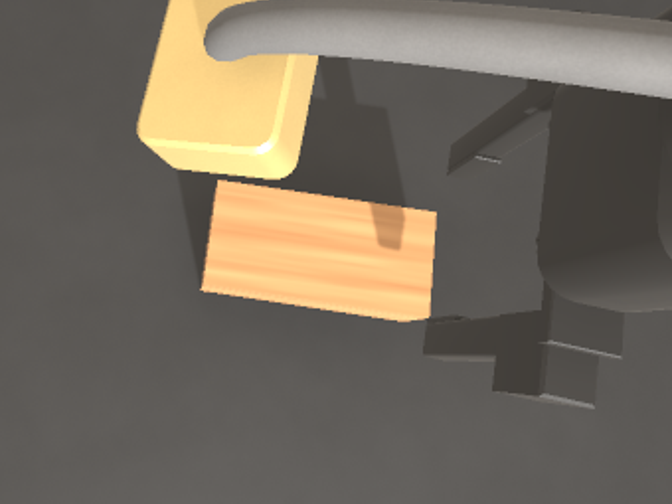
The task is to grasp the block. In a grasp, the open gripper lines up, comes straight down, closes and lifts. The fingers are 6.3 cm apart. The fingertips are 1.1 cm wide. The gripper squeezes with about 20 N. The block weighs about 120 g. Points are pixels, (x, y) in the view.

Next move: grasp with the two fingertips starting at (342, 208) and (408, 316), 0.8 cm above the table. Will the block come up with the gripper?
No
